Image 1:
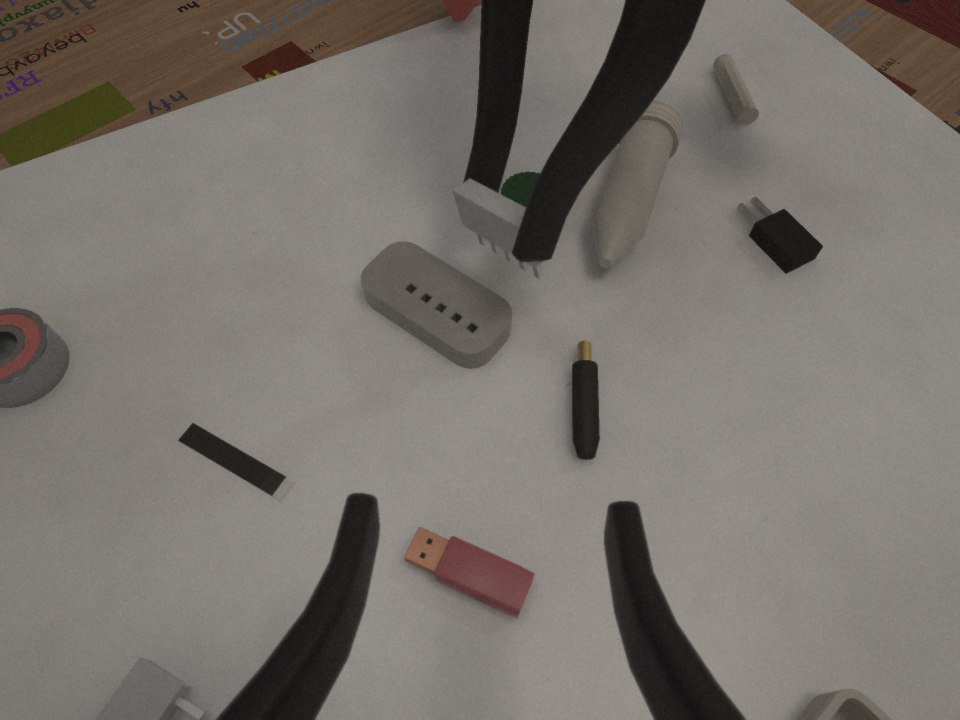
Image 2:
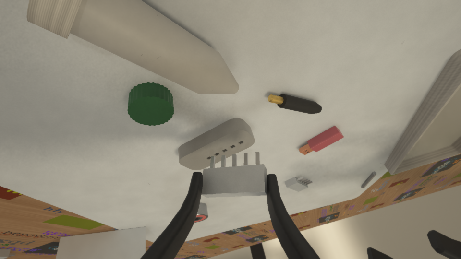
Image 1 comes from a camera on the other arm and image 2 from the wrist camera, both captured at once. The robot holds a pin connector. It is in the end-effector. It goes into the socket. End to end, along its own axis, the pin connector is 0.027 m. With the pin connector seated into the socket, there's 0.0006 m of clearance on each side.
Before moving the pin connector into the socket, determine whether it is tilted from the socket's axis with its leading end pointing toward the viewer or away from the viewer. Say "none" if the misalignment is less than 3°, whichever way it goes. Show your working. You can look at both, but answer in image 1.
If it were straight, the pin connector would be seen about 38° from end-on
It's seen about 49° from end-on
Its back end leans 49 - 38 = 11° away from the viewer, so its leading end points toward the viewer
So: toward

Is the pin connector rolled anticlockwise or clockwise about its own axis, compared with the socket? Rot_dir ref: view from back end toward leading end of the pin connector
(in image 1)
clockwise

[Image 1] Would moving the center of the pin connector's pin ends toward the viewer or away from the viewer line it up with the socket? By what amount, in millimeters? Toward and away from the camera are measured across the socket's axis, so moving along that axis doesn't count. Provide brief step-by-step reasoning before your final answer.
Image 1: leading end at (510, 258), socket at (440, 307)
Image 2: leading end at (234, 154), socket at (224, 150)
Let g be the gap along the axis, d the offset away from image 1's camera, and s the offset to the right in image 1
s ≈ 27.9 mm
In image 1 it looks 16.4 mm out along the axis: 0.57 g + 0.82 d - 0.07 s = 16.4
In image 2 it looks 4.2 mm out along the axis: 0.86 g - 0.23 d - 0.45 s = 4.2
Solving: g = 21.5 mm, d = 7.5 mm
So: 7.5 mm toward

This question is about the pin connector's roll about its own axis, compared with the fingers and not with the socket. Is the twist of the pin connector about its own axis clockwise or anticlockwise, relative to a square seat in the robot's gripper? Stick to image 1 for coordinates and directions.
anticlockwise
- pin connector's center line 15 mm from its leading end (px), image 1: (503, 229)
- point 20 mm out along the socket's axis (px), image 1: (438, 277)
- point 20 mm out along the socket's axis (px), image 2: (229, 172)
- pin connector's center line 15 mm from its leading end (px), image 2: (234, 176)
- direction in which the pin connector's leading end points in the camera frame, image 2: [0.03, -0.88, 0.48]
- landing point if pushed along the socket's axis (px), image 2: (228, 130)
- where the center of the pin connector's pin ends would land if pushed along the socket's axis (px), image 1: (508, 291)

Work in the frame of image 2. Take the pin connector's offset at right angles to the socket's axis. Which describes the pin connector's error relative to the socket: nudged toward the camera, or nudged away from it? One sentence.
It's nudged toward the camera.
